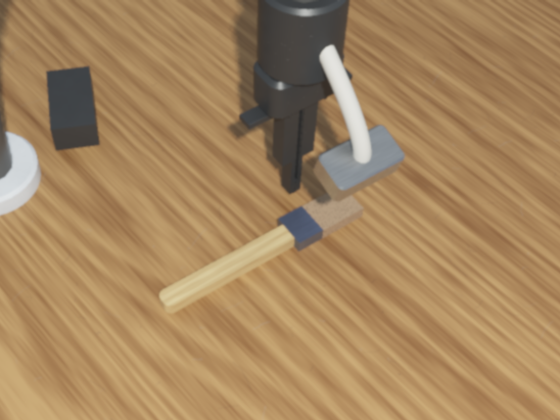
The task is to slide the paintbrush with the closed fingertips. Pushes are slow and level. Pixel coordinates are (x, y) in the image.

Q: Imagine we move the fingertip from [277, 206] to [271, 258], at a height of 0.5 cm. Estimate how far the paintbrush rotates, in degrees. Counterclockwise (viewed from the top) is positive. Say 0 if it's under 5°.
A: 0
